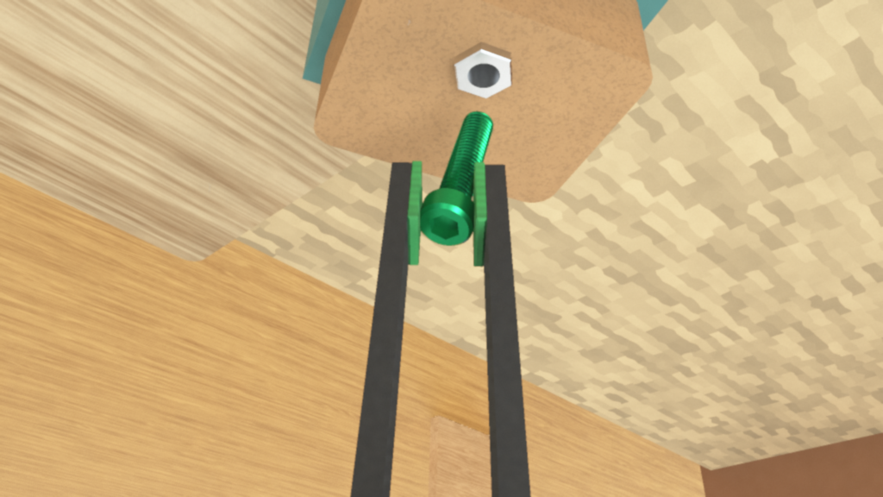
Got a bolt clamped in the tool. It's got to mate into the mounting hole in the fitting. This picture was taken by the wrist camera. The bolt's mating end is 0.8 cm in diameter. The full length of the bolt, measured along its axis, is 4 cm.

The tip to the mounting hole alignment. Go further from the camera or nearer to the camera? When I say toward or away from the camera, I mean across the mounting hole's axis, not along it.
Nearer
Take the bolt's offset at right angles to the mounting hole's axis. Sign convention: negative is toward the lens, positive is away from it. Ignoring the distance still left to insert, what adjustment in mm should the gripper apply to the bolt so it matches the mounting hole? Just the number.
-2.7
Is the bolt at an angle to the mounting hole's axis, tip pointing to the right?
Yes
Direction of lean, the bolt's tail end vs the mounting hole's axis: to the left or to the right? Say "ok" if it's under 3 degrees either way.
Left
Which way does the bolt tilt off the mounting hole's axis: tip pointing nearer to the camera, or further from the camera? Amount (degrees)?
11.7 degrees further
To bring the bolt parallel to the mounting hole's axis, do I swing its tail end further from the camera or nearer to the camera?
Further
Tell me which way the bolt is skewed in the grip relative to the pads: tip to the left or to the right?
Right
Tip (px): [478, 123]
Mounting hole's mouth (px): [483, 75]
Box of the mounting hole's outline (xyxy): [467, 63, 500, 88]
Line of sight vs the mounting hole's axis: 42.2 degrees
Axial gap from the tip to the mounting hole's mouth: 14.4 mm
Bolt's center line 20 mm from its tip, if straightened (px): [479, 184]
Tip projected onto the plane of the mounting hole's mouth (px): [478, 83]
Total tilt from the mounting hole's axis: 16.0 degrees
